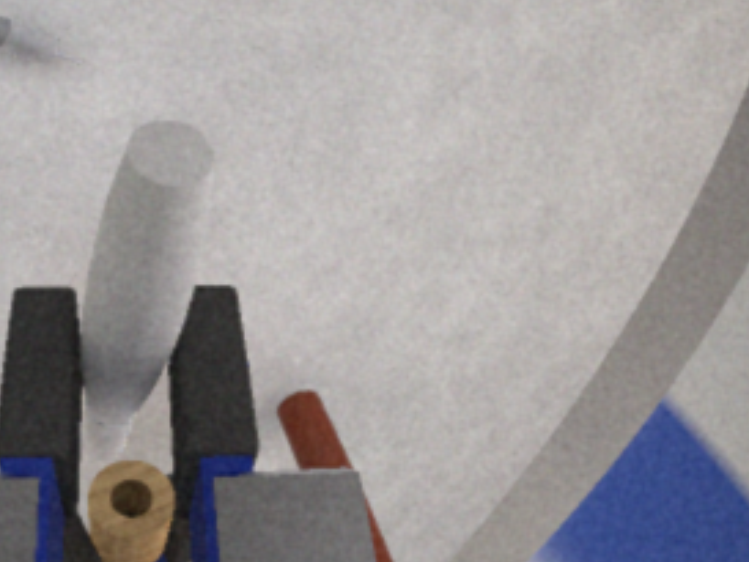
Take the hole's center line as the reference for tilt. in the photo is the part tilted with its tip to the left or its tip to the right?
left
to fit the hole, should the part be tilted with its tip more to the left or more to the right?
right
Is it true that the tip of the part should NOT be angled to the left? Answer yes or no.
yes
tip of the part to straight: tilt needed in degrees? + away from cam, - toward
-13.4°
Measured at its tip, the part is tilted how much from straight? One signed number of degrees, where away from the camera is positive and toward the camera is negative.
+13.4°
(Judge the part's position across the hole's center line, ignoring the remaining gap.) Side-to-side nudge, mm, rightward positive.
6.5 mm
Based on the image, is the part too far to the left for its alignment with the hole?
Yes
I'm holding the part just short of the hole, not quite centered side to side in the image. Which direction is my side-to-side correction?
Rightward.
